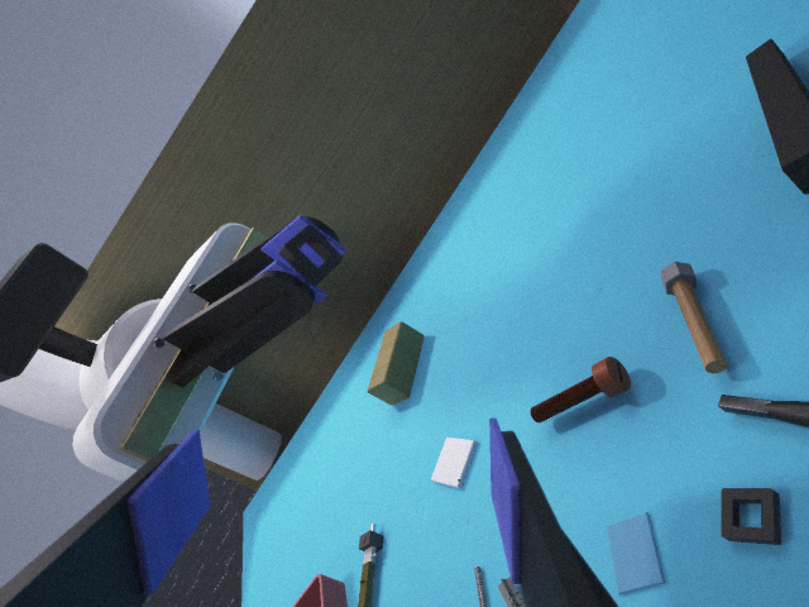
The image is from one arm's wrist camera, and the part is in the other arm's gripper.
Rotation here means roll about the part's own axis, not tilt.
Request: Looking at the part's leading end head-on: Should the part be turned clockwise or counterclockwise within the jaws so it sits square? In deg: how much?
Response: 16.8° counterclockwise
